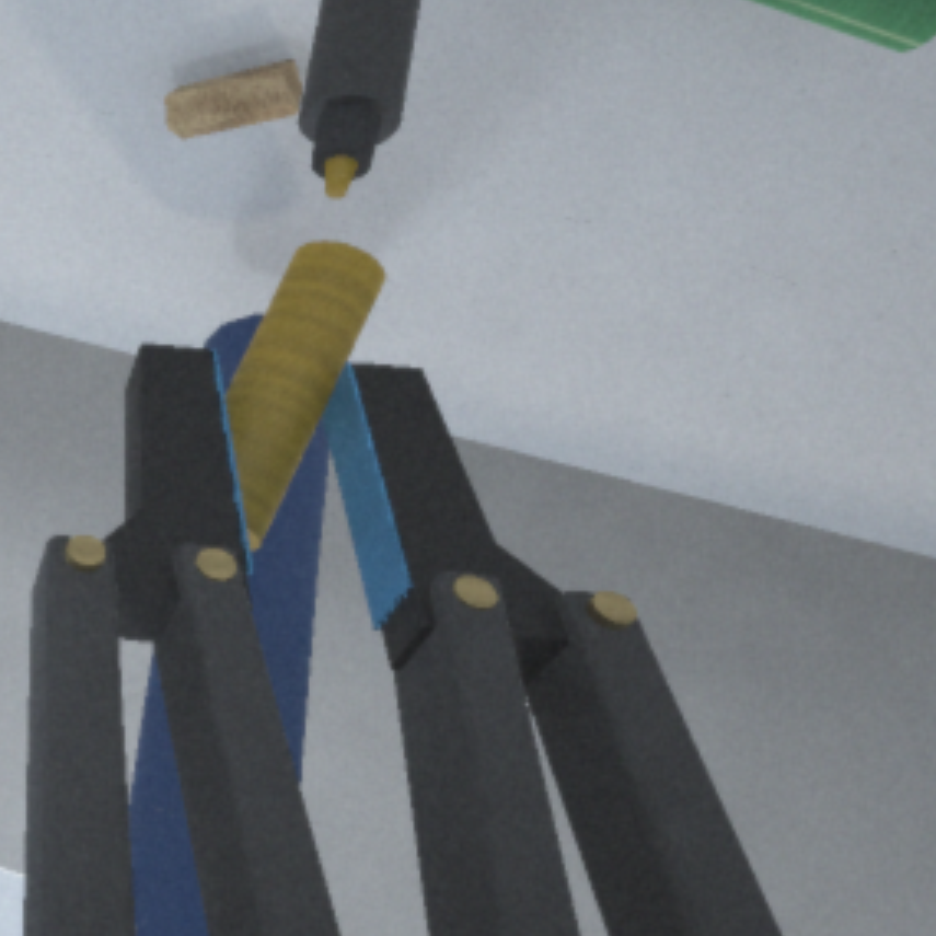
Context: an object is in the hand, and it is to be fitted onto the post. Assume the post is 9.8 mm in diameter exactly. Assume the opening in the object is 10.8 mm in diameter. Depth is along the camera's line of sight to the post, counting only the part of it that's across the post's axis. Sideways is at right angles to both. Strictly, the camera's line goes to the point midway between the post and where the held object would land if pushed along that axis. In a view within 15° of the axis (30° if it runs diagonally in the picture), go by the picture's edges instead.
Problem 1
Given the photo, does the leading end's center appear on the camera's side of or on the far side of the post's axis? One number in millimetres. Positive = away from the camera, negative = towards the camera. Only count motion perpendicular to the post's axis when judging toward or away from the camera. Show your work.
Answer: Leading end at [339, 266], post at [335, 193]
Gap along the axis ≈ 20.6 mm
Pushed straight on, it lands at [359, 150]
Its miss has a component of 43.9 px towards the camera
Scale that way ≈ 3.95 px/mm
Offset = 43.9 / 3.95 = 11.1 mm
So: -11.1
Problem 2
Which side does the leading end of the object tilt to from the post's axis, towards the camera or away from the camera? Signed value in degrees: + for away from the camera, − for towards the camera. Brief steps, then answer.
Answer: If it were straight, the object would be seen about 58° from end-on
It's seen about 59° from end-on
Its tail end leans 59 - 58 = 1° away from the camera, so its leading end points towards the camera
So: -1
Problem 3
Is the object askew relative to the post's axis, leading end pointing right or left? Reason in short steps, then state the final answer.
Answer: Leading end at [339, 266]
30 mm back along its center line: [257, 437]
If it were straight, that would be at [308, 448]
The difference has a component of 52.1 px left
At about 7.69 px/mm, that's 52.1 / 7.69 = 6.8 mm
Its tail end leans asin(6.8 / 30) = 13° that way, so its leading end points right
So: Right
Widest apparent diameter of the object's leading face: 94 px
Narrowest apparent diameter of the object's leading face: 48 px
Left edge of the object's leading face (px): [294, 254]
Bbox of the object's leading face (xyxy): [294, 239, 386, 291]
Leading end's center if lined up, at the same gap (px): [316, 303]
